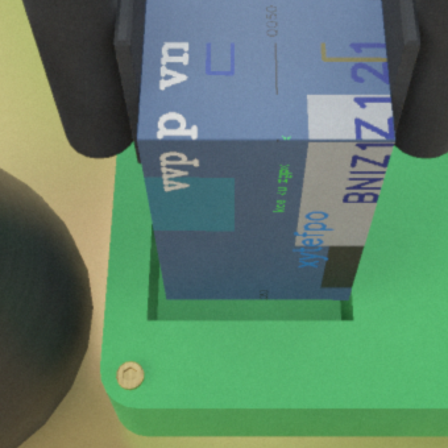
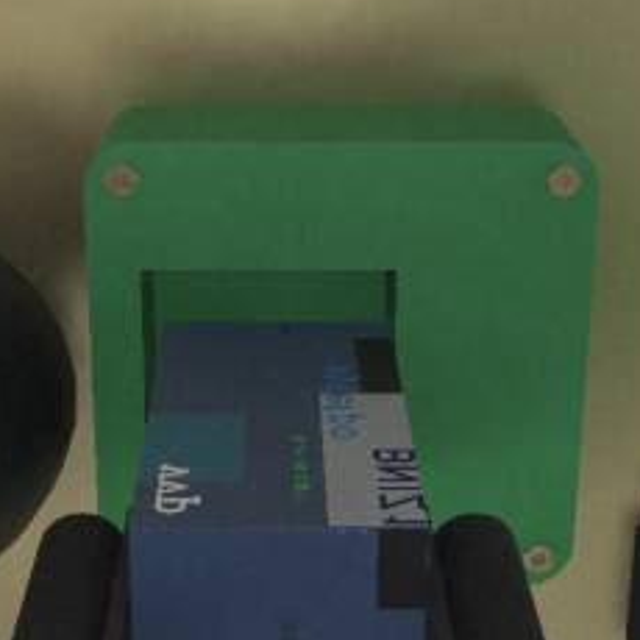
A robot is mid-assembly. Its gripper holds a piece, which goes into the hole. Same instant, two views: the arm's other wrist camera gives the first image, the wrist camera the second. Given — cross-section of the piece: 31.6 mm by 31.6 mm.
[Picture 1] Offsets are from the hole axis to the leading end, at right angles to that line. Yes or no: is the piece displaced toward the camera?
Yes
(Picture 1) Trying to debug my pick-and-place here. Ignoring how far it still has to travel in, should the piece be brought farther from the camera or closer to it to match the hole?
Farther
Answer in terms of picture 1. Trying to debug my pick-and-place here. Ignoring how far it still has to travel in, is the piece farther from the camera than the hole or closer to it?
Closer
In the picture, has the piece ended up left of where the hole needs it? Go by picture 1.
No
